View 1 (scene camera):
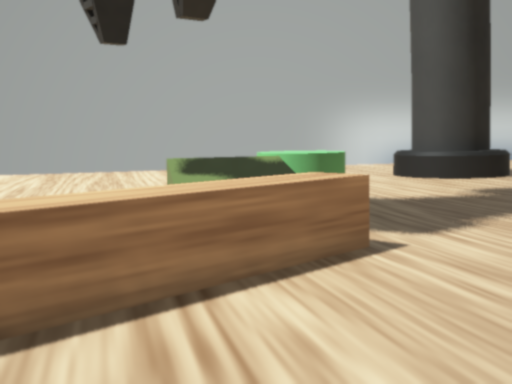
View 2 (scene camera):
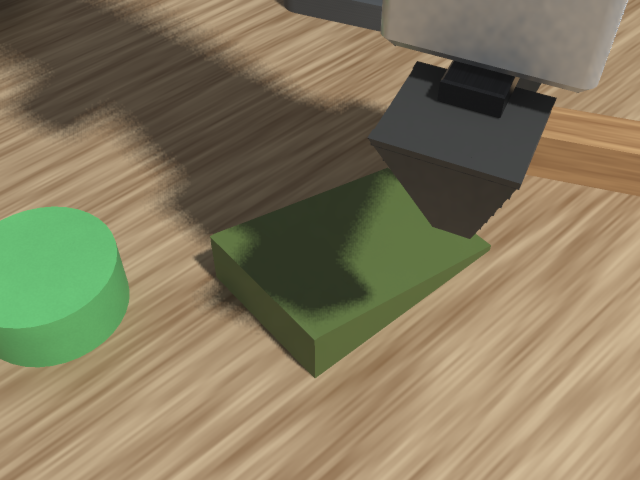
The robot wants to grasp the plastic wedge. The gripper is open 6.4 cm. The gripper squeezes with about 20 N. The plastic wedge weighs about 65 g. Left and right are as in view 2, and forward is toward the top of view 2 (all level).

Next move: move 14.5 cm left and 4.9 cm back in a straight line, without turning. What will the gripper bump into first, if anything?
Nothing
